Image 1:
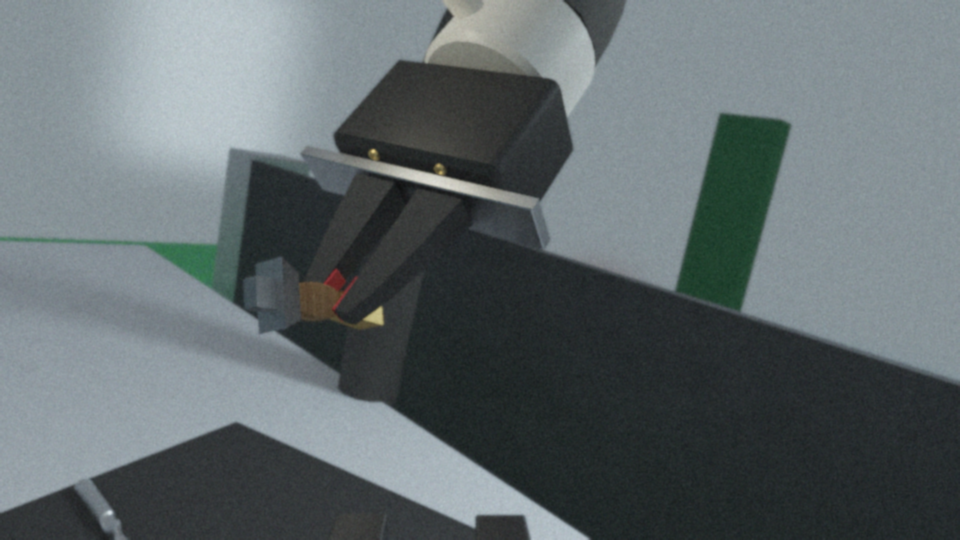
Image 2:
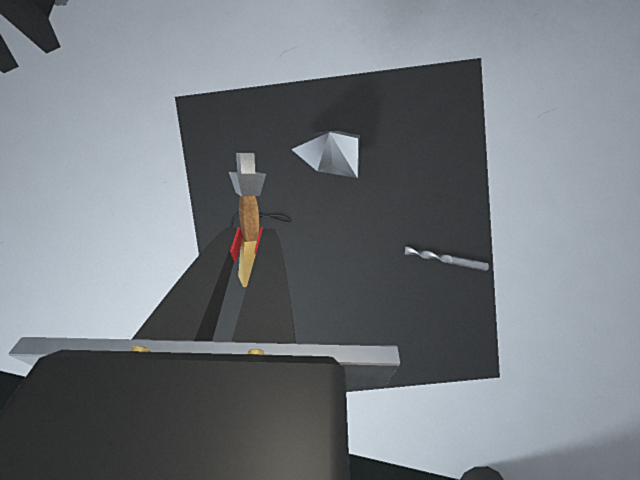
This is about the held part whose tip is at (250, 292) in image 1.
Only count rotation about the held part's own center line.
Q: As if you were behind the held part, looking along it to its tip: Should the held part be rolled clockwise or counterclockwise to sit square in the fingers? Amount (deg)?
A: Counterclockwise, 27°
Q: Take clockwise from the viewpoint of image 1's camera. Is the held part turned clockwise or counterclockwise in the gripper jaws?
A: Counterclockwise
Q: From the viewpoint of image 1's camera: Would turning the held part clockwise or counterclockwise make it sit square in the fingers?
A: Clockwise
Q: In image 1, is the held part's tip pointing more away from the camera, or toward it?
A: Toward
